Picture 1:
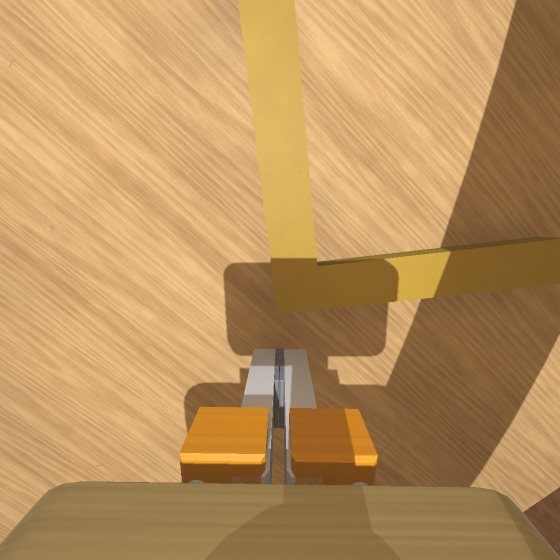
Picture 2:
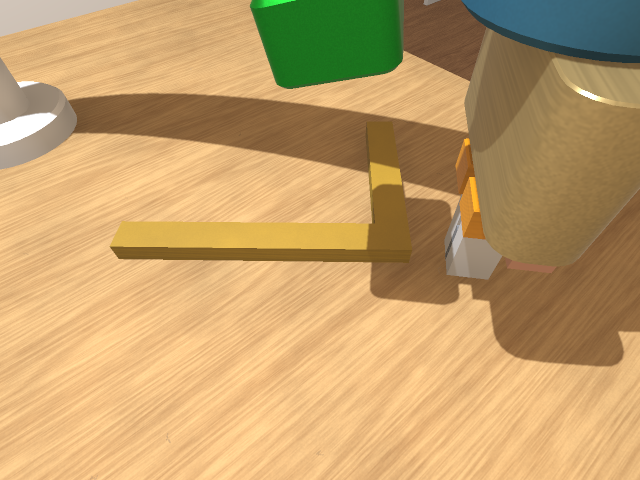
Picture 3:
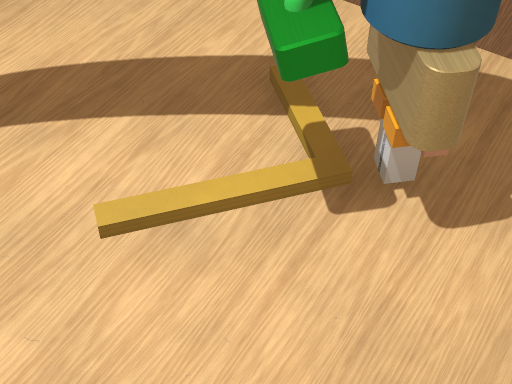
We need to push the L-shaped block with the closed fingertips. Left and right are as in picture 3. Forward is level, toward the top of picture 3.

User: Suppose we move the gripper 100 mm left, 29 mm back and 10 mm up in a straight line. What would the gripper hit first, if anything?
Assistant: The L-shaped block
